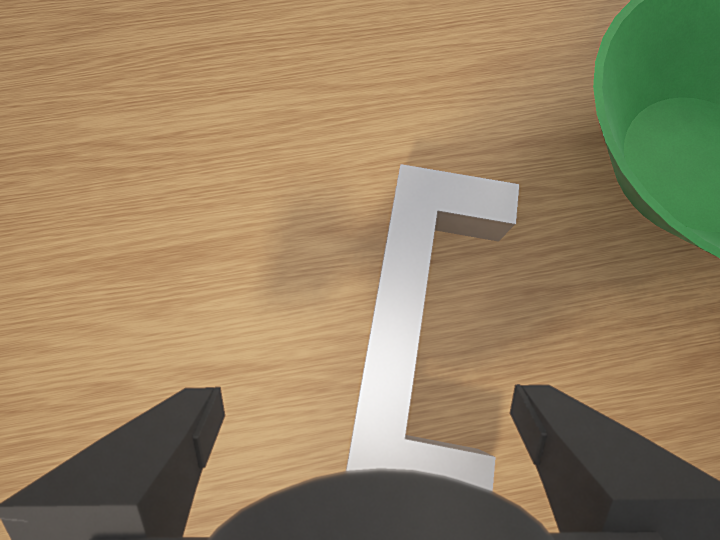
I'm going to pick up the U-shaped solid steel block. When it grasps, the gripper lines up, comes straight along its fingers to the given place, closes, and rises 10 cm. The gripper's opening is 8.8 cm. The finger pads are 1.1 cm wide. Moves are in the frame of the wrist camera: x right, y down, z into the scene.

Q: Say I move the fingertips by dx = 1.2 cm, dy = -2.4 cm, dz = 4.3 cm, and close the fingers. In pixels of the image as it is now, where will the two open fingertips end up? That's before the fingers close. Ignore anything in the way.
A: [288, 307] and [503, 306]

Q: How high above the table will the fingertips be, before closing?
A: 1.2 cm

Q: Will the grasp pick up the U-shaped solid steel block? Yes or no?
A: Yes

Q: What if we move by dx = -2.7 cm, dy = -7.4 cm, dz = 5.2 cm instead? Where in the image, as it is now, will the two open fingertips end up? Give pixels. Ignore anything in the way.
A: [199, 189] and [404, 189]
